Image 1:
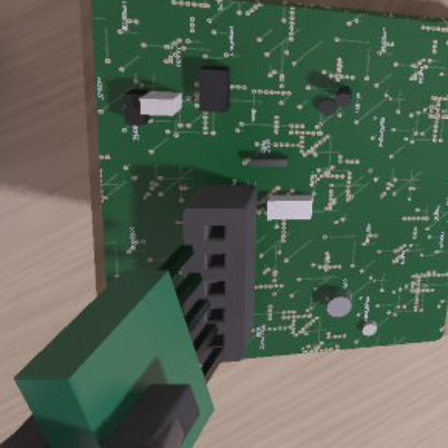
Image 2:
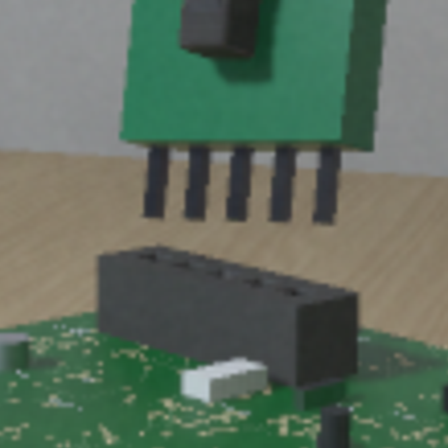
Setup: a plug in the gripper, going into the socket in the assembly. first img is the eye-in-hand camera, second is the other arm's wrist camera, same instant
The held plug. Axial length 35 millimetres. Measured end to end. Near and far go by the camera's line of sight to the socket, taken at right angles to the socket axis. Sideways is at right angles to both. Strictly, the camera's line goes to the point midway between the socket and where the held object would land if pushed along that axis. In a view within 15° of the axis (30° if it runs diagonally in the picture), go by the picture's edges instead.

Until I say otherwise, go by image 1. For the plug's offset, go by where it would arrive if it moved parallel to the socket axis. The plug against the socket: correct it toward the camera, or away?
away
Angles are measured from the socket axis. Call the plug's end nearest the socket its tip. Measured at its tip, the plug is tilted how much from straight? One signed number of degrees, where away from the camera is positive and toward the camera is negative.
-13°
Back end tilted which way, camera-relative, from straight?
Away from the camera.
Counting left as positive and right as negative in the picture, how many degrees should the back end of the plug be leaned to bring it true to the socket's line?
-11°
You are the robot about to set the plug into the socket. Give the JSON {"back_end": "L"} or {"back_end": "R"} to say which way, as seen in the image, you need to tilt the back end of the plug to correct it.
{"back_end": "R"}
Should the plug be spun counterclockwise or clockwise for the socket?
Clockwise
